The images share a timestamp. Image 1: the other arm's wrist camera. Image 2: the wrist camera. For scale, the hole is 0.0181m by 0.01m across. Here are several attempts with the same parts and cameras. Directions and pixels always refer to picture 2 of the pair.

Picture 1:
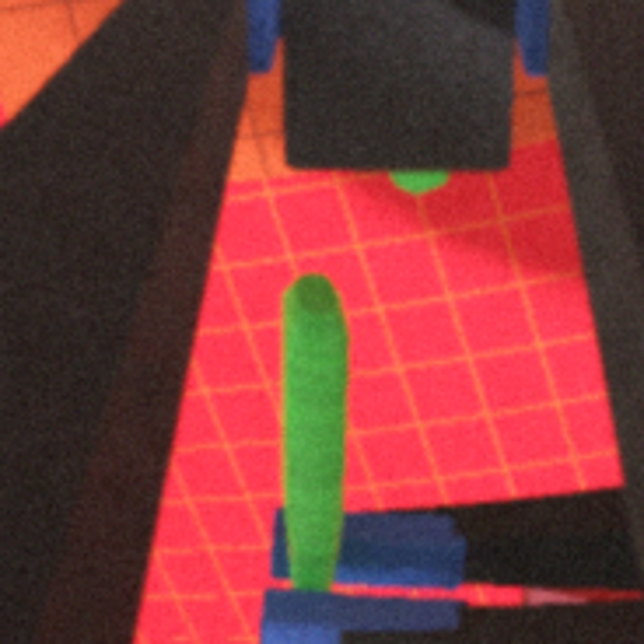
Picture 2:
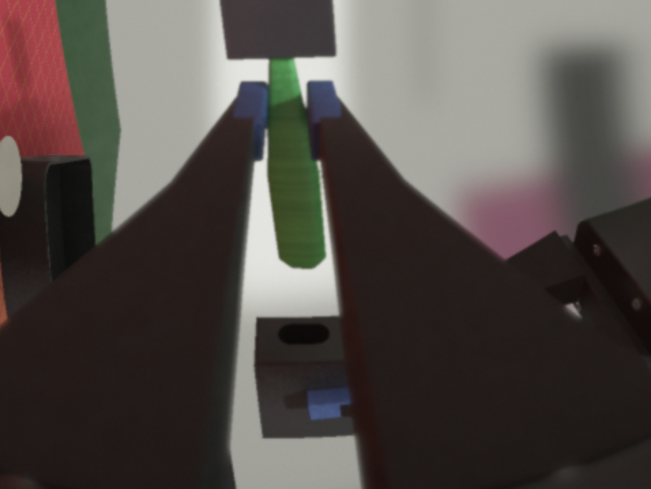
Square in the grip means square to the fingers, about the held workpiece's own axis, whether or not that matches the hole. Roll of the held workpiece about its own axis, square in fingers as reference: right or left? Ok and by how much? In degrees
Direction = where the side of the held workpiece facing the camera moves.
left, 10.3°
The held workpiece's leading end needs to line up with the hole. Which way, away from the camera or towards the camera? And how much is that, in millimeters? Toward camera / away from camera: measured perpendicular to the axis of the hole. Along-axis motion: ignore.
towards, 7.9 mm
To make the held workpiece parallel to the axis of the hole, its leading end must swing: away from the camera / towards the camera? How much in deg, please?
away, 2.1°

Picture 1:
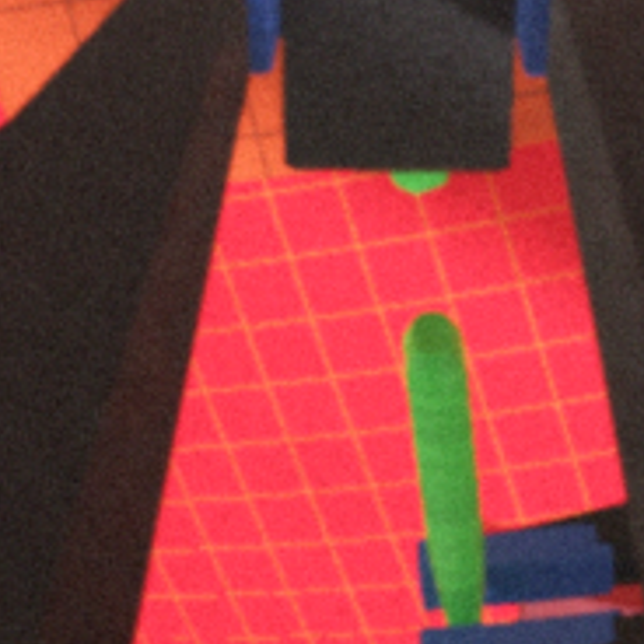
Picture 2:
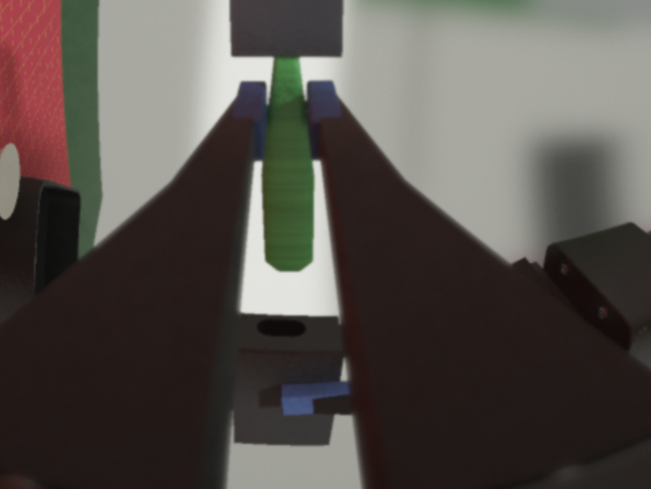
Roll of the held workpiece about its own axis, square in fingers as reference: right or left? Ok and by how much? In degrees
left, 2.3°
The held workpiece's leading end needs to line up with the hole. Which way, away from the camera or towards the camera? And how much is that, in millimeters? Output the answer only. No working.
away, 6.6 mm
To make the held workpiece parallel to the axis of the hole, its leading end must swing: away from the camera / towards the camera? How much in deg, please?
towards, 6.0°
